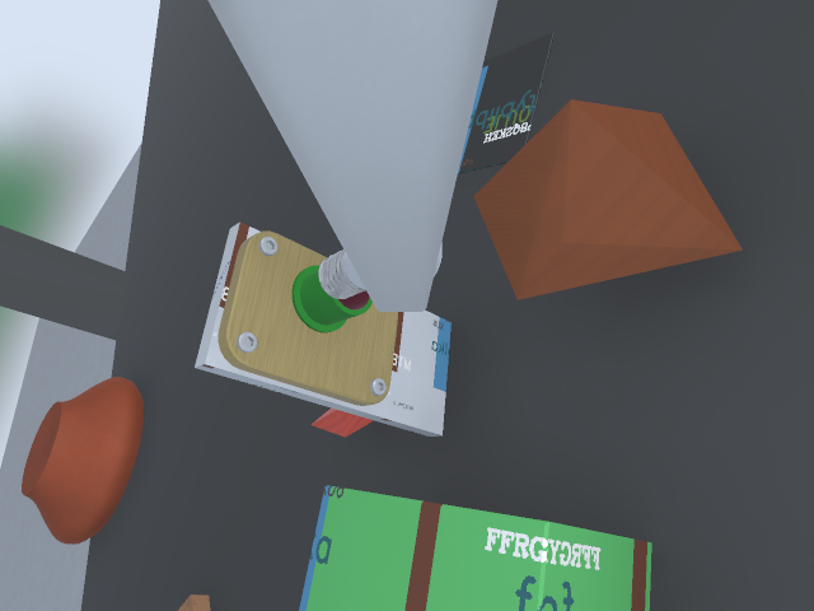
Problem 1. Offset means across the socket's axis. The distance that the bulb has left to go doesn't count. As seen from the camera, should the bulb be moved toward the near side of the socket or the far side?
far

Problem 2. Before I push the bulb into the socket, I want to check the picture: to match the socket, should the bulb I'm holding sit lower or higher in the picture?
lower

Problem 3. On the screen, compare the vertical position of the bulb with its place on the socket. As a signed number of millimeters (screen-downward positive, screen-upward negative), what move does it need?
+3.8 mm
